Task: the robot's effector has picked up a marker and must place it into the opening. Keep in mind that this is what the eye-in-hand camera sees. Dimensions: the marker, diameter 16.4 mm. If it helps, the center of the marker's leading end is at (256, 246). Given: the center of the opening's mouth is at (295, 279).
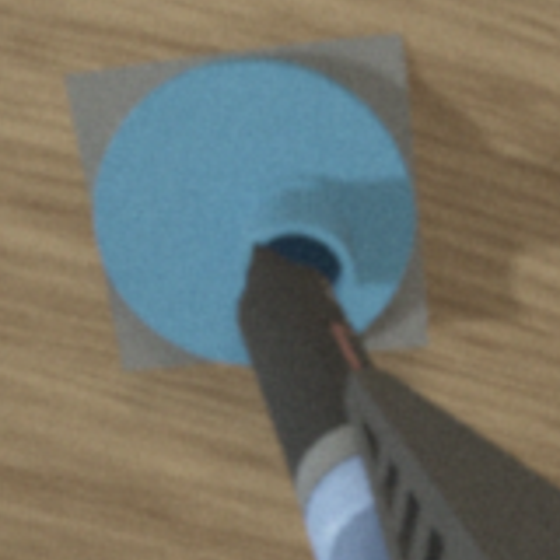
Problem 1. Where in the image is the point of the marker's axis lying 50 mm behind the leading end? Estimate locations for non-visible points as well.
(320, 387)

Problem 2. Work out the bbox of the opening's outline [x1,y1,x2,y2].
[245, 232, 344, 325]

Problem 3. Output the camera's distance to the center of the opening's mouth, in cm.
23.3 cm

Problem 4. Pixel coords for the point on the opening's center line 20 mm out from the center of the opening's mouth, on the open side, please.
(293, 321)

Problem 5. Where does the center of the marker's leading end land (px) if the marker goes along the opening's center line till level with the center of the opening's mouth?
(261, 200)

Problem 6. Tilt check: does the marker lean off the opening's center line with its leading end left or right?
Left

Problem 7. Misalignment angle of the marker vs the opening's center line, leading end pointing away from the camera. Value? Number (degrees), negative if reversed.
-1

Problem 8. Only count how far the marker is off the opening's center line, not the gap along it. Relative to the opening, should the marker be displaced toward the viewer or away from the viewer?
Away from the viewer

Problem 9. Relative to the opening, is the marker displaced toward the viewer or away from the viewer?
Toward the viewer
